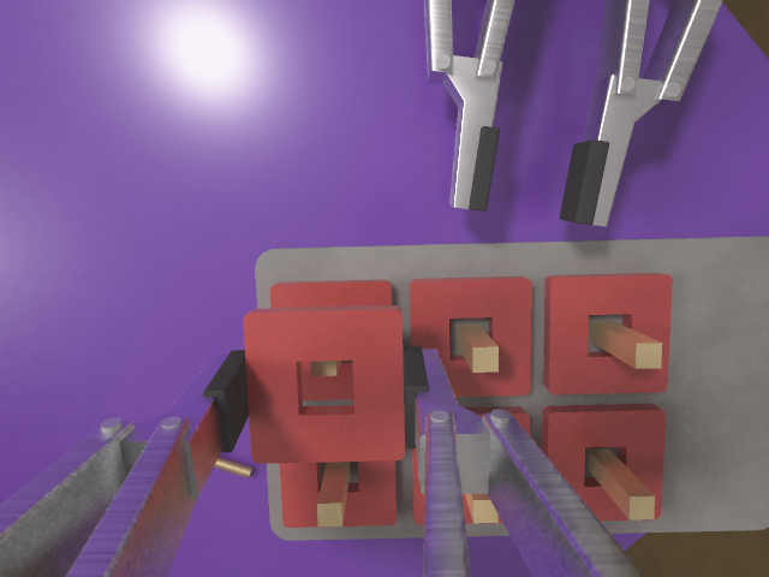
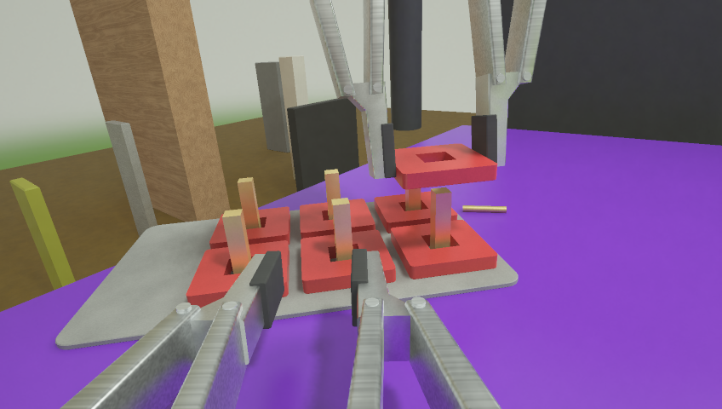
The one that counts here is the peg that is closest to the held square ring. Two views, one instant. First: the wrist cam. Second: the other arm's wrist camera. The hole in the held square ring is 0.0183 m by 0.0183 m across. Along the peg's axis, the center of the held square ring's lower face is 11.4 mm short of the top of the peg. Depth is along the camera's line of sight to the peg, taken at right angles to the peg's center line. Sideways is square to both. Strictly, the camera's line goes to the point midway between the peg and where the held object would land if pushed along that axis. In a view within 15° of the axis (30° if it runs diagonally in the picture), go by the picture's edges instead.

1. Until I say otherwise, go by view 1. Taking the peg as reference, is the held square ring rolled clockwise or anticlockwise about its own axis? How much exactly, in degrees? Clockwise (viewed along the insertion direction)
0°
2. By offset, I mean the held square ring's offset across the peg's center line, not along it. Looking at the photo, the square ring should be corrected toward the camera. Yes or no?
Yes
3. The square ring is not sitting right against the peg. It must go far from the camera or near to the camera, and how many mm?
Near to the camera, by 1.3 mm.
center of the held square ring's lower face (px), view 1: (328, 380)
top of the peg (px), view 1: (323, 363)
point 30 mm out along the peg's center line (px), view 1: (311, 390)
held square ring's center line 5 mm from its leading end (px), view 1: (326, 384)
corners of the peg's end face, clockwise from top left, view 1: (309, 351), (335, 350), (336, 375), (311, 376)
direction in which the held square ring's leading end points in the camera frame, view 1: [0.00, -0.13, 0.99]
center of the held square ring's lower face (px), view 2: (435, 171)
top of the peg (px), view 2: (441, 190)
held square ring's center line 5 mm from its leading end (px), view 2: (435, 162)
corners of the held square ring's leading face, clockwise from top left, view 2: (382, 163), (460, 155), (498, 180), (403, 190)
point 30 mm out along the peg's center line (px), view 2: (442, 139)
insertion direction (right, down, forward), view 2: [0.05, 0.93, 0.37]
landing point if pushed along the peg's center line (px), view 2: (434, 189)
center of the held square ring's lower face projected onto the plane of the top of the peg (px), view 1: (331, 370)
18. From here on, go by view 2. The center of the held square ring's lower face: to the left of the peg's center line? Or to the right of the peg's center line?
left
